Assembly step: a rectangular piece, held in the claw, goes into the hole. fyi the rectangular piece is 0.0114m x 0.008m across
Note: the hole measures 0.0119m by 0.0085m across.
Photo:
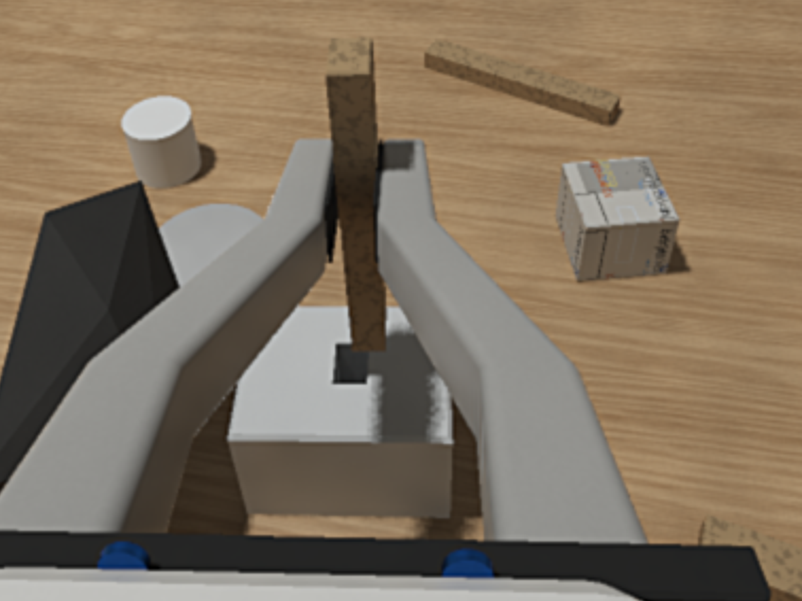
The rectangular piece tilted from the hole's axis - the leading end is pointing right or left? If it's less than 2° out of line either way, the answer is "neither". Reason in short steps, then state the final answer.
Leading end at (369, 332)
50 mm back along its center line: (358, 182)
If it were straight, that would be at (359, 181)
The difference has a component of 0.8 px left
At about 4.89 px/mm, that's 0.8 / 4.89 = 0.2 mm
Its rear end leans asin(0.2 / 50) = 0° that way
Final answer: neither
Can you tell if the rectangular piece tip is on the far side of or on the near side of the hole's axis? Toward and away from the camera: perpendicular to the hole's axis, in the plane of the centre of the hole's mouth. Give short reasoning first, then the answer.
Leading end at (369, 332), hole at (351, 363)
Gap along the axis ≈ 9.5 mm
Pushed straight in, it lands at (371, 356)
Its miss has a component of 4.8 px to the far side
Scale that way ≈ 3.45 px/mm
Offset = 4.8 / 3.45 = 1.4 mm
Final answer: Far side
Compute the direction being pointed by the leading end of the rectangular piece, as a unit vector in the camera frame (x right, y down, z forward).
[0.04, 0.78, 0.62]
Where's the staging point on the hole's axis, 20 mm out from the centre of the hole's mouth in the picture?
(346, 311)
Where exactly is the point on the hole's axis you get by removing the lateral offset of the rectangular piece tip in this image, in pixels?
(349, 339)
